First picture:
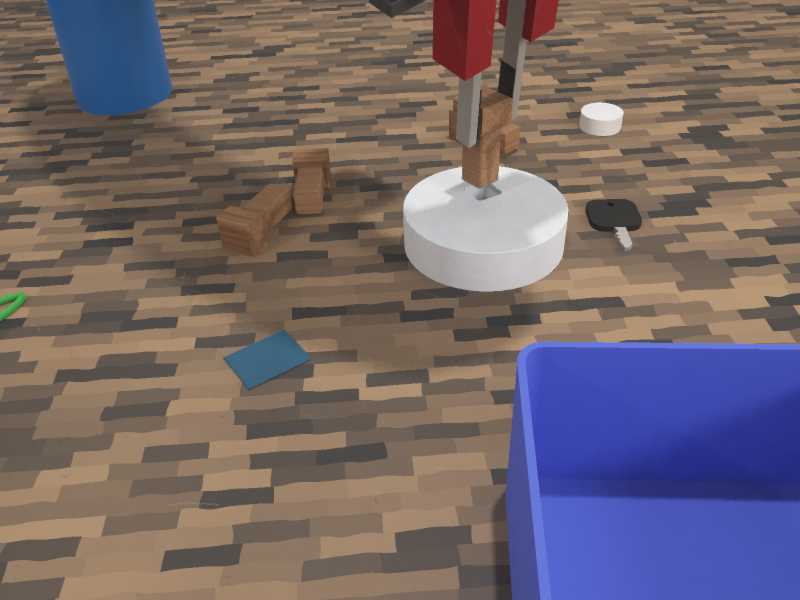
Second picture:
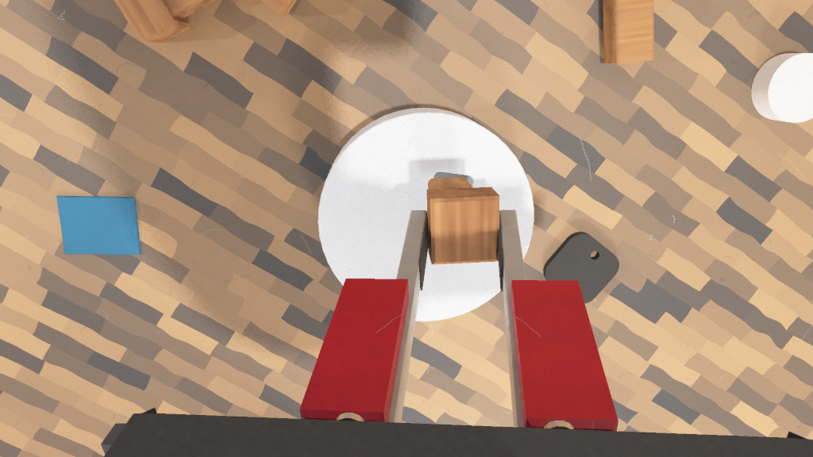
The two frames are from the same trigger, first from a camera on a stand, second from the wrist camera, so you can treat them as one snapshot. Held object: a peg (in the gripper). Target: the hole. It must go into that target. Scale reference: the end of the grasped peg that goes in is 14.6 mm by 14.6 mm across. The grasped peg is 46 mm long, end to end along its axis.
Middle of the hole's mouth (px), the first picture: x=482, y=190
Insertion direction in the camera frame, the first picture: [0.03, 0.78, 0.63]
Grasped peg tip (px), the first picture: x=479, y=179
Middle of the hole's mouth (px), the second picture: x=451, y=193

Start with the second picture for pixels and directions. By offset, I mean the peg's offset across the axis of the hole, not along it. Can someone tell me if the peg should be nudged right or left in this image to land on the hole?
It should be nudged right.
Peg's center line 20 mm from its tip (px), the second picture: x=454, y=210
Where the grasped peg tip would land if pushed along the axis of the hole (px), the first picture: x=479, y=191
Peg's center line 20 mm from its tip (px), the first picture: x=481, y=144

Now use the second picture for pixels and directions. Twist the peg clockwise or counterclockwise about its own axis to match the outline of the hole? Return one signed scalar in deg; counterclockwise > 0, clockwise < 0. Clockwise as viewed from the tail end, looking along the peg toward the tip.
-10

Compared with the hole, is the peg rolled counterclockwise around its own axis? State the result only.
Yes
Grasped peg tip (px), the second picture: x=447, y=196

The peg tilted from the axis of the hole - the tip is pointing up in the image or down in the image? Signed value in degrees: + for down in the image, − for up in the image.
0
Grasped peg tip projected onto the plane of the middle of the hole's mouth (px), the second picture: x=445, y=192
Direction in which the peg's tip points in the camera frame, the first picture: [0.03, 0.78, 0.63]
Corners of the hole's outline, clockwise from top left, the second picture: x=434, y=171, x=473, y=176, x=467, y=214, x=428, y=209
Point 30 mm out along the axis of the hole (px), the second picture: x=462, y=212
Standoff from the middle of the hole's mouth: 7.5 mm
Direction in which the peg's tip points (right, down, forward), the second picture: [-0.05, -0.28, 0.96]
